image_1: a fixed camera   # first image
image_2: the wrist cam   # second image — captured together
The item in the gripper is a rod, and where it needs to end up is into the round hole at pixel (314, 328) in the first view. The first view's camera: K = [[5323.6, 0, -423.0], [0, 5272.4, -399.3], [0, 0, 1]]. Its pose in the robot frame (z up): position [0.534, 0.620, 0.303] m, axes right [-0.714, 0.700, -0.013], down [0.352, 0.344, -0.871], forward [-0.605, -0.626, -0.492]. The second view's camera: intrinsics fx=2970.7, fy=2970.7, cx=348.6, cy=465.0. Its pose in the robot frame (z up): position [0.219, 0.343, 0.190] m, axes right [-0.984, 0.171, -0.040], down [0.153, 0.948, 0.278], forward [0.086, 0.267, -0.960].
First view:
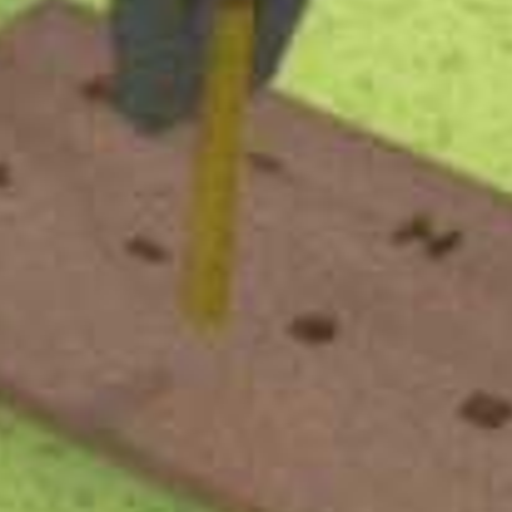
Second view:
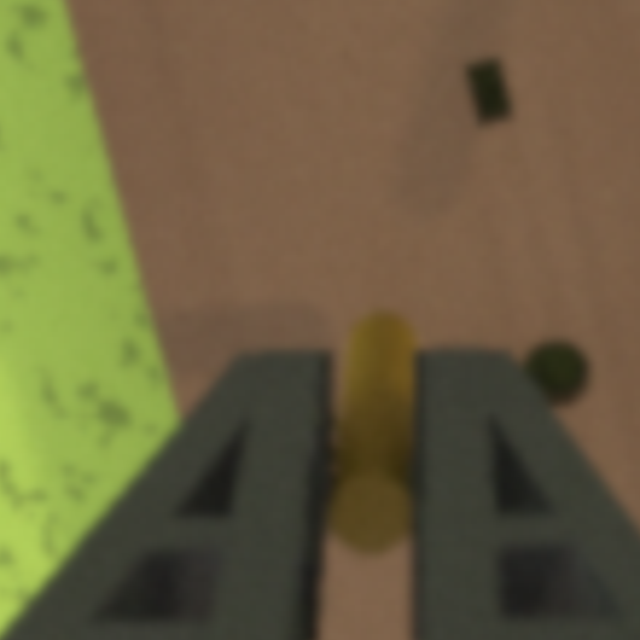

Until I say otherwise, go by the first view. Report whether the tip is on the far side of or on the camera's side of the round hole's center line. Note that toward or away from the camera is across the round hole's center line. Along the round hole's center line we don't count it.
camera's side
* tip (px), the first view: (203, 312)
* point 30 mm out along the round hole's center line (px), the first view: (333, 53)
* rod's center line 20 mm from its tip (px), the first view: (218, 129)
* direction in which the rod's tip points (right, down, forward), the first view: [0.00, 0.87, 0.50]
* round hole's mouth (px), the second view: (556, 373)
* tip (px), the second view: (382, 344)
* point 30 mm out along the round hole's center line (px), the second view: (571, 515)
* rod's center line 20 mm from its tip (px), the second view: (376, 437)
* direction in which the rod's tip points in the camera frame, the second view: [0.03, -0.29, 0.96]
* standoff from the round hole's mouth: 4.7 mm
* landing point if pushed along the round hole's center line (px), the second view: (385, 326)
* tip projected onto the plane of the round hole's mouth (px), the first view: (201, 354)
